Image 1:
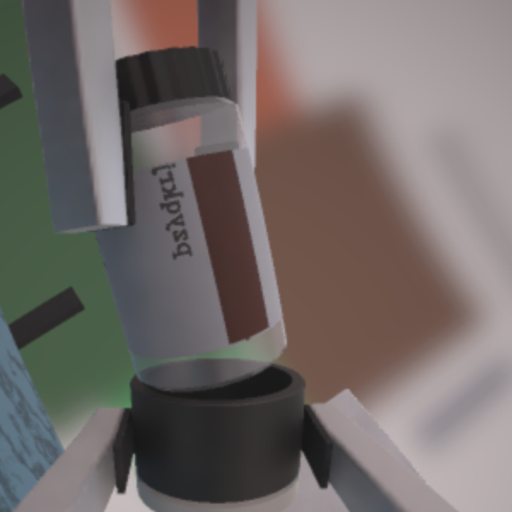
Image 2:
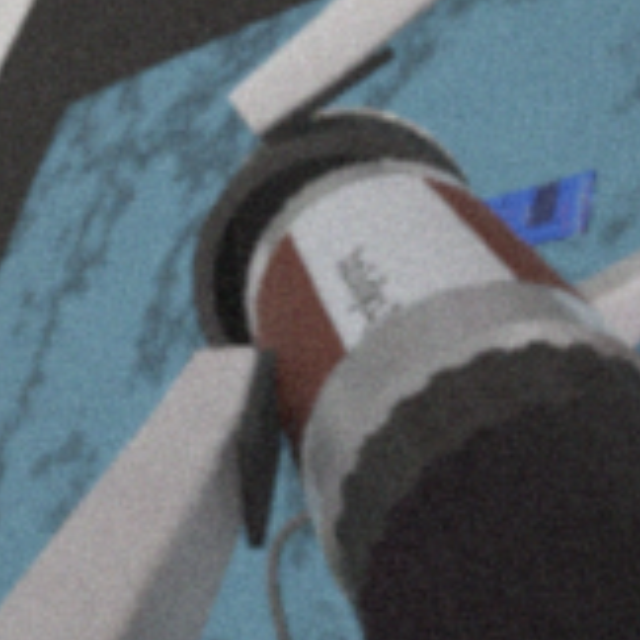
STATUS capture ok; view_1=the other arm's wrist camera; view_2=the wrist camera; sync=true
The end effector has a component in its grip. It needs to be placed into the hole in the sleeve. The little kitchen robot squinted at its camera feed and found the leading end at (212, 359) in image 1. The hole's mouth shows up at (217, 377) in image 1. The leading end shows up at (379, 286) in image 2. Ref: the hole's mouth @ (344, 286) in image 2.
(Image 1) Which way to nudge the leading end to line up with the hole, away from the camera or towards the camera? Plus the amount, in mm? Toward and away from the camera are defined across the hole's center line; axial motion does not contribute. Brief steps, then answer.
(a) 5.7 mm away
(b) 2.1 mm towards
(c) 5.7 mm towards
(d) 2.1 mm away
Image 1: leading end at (212, 359), hole at (217, 377)
Image 2: leading end at (379, 286), hole at (344, 286)
Let g be the gap along the axis, d the offset away from image 1's camera, and s the offset to the right in image 1
s ≈ -1.5 mm
In image 1 it looks 4.8 mm out along the axis: 0.96 g + 0.26 d = 4.8
In image 2 it looks 5.4 mm across the axis (right is positive): -0.78 d - 0.63 s = 5.4
Solving: g = 6.5 mm, d = -5.7 mm
Answer: a

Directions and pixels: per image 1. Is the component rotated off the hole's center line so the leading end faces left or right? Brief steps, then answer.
Leading end at (212, 359)
50 mm back along its center line: (167, 177)
If it were straight, that would be at (209, 174)
The difference has a component of 40.6 px left
At about 3.96 px/mm, that's 40.6 / 3.96 = 10.3 mm
Its rear end leans asin(10.3 / 50) = 12° that way, so its leading end points right
Answer: right

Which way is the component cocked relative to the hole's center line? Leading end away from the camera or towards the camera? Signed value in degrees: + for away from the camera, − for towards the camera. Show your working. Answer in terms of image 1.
If it were straight, the component would be seen about 77° from end-on
It's seen about 69° from end-on
Its rear end leans 77 - 69 = 8° towards the camera, so its leading end points away from the camera
Answer: +8
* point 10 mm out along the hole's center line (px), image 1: (217, 343)
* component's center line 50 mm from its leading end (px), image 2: (474, 440)
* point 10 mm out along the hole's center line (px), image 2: (342, 303)
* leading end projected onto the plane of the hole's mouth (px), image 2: (379, 276)
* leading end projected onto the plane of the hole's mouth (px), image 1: (212, 382)

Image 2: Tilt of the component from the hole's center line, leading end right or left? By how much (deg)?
left, 13°

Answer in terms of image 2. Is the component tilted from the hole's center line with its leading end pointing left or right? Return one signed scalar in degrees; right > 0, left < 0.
-13
